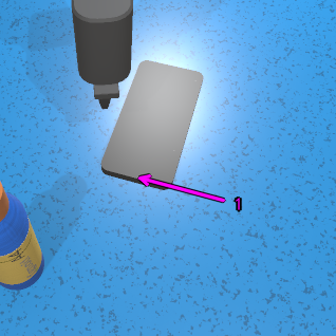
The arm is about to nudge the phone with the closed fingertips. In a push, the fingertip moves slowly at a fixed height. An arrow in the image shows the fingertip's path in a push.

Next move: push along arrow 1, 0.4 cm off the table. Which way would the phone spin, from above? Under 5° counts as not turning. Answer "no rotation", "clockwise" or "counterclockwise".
clockwise
